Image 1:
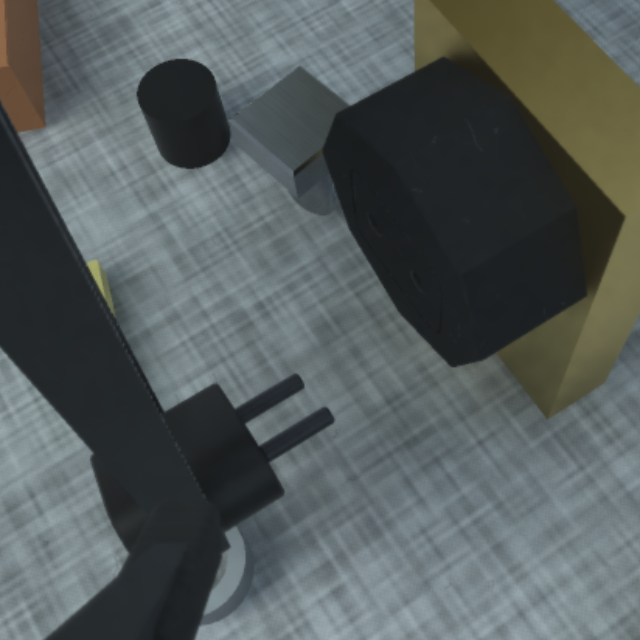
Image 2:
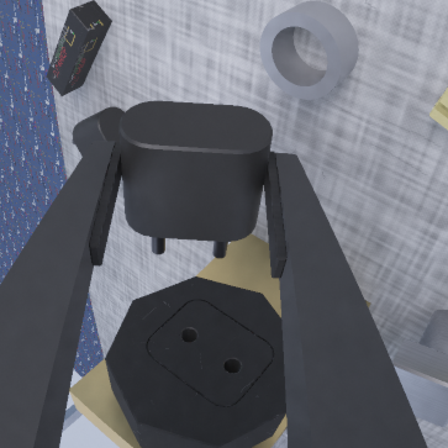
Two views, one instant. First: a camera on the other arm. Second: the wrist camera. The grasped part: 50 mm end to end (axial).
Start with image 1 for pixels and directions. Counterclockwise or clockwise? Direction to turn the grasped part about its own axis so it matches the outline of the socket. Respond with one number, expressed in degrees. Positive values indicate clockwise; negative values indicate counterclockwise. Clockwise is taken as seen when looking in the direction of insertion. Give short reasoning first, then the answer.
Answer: Across its tip, its midline runs from (311, 389) to (318, 402)
Matched to the socket, that would run from (314, 392) to (316, 399)
So it's rolled about 37° counterclockwise
So: 37

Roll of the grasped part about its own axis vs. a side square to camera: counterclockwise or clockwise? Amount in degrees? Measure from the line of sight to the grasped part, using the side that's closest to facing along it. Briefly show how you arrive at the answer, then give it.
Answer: Across its tip, its midline runs from (311, 389) to (318, 402)
Square to the camera, that would run from (310, 388) to (320, 403)
So it's rolled about 32° clockwise
So: 32 degrees clockwise

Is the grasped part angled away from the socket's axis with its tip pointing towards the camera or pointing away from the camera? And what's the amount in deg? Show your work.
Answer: If it were straight, the grasped part would be seen about 84° from end-on
It's seen about 84° from end-on
Its rear end leans 84 - 84 = 0°
So: 0 degrees

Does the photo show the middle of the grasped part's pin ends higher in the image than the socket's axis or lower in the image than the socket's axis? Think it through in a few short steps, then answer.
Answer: Tip at (315, 396), socket at (395, 253)
Gap along the axis ≈ 33.5 mm
Pushed straight in, it lands at (437, 322)
Its miss has a component of 81.3 px down in the image
Scale that way ≈ 4.24 px/mm
Offset = 81.3 / 4.24 = 19.2 mm
So: lower
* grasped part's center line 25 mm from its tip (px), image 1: (219, 453)
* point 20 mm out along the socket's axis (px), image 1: (323, 294)
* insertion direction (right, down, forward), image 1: [0.84, -0.50, 0.20]
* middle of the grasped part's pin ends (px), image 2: (188, 252)
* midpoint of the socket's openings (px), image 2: (210, 350)
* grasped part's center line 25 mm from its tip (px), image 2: (192, 196)
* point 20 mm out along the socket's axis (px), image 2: (215, 321)
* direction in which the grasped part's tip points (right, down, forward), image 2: [-0.05, 0.81, 0.58]
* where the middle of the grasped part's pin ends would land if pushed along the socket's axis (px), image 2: (185, 308)
